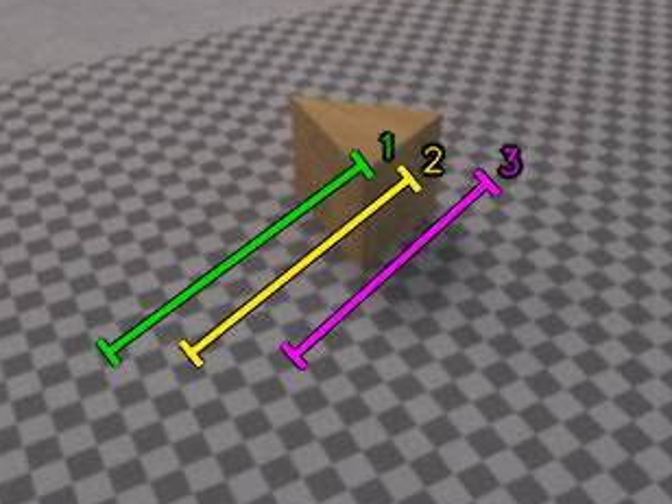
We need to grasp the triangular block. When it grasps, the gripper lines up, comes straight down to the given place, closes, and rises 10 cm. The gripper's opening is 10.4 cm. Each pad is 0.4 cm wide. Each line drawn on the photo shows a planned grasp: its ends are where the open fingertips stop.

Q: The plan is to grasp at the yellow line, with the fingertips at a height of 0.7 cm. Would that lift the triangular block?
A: Yes
